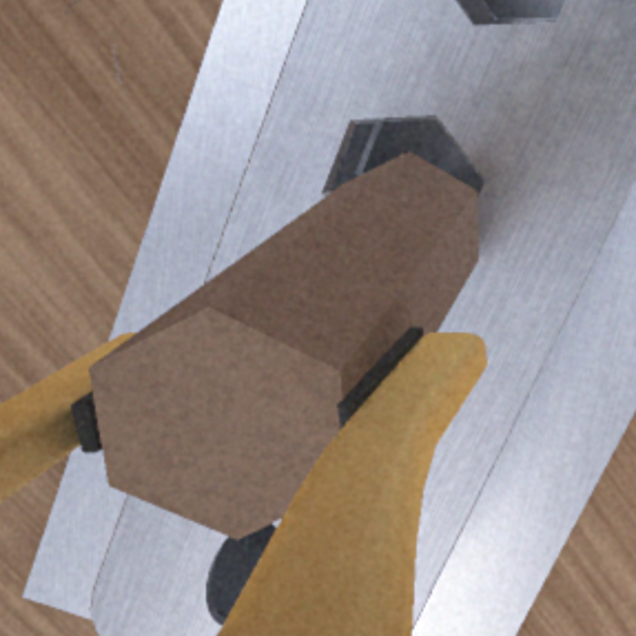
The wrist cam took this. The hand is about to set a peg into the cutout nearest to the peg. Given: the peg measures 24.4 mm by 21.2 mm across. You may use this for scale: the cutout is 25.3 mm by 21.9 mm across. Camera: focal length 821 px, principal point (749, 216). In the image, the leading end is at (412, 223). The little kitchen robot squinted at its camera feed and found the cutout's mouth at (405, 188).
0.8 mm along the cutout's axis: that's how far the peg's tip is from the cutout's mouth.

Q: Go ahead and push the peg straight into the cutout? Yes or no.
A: No. Swing the peg's rear end 3.3° left, pivoting on its leading end. Roll it 23.0° clockwise, as seen from its rear end. Shift the peg 0.6 mm left and 5.8 mm toward the top of the picture. Then guide it straight in.
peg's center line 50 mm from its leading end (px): (283, 363)
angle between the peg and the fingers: 5.8°
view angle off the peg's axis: 23.2°
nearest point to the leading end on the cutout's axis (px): (404, 189)
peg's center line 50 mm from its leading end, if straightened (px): (255, 364)
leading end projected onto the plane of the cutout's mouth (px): (413, 222)
